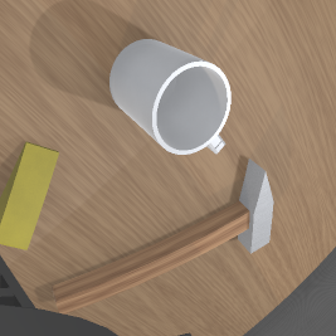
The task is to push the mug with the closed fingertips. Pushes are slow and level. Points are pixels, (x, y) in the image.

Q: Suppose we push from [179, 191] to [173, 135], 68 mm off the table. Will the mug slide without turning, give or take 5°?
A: No.
